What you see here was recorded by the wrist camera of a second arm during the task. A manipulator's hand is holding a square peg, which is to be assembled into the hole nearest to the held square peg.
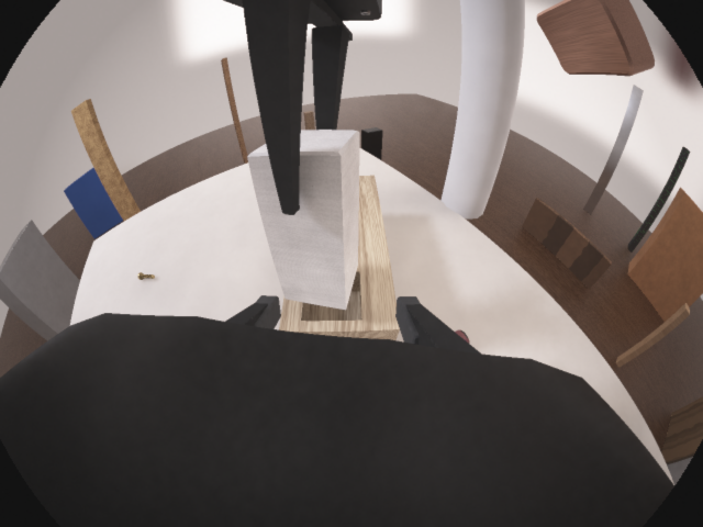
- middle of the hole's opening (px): (332, 295)
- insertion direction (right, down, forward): [0.02, 0.65, 0.76]
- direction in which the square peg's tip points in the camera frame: [0.01, 0.72, 0.69]
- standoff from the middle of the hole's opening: 15.4 mm
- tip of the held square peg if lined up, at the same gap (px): (330, 282)
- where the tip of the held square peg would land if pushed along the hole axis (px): (325, 294)

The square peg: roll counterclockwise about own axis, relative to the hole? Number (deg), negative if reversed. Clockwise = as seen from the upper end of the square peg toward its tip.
-12

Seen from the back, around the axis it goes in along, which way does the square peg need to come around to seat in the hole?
Counterclockwise

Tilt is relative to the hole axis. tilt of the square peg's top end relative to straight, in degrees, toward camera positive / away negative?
-5°

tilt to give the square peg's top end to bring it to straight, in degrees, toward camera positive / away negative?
+5°

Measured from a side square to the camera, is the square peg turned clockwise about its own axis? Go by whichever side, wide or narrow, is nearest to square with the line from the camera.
yes
